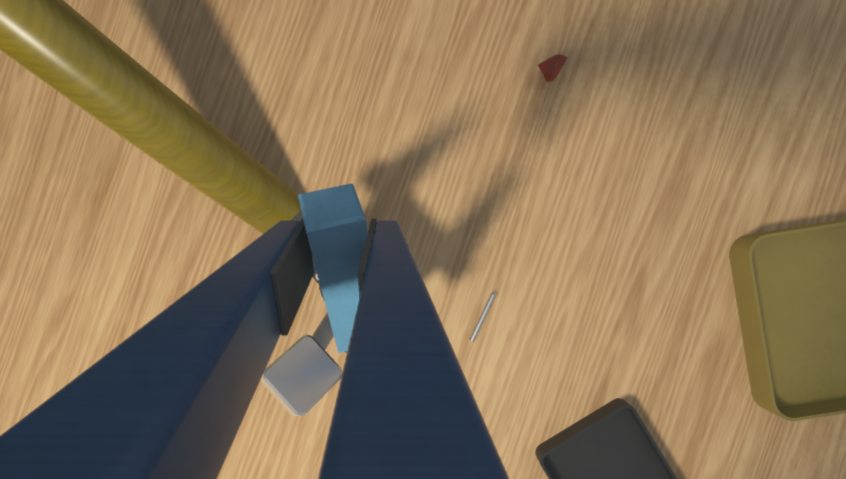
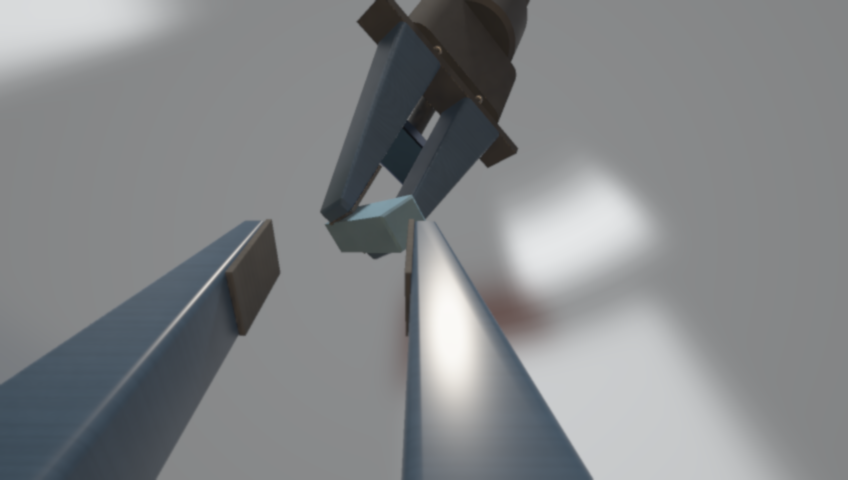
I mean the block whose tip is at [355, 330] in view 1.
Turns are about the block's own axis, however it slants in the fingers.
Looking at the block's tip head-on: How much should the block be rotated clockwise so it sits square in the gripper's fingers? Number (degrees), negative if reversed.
-19
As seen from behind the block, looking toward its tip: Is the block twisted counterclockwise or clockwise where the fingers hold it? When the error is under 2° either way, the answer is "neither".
counterclockwise
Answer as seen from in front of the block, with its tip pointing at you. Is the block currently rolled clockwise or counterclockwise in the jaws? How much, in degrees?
19° clockwise
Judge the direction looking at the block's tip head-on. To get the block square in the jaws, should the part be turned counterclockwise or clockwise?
counterclockwise
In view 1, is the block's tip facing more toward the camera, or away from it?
away
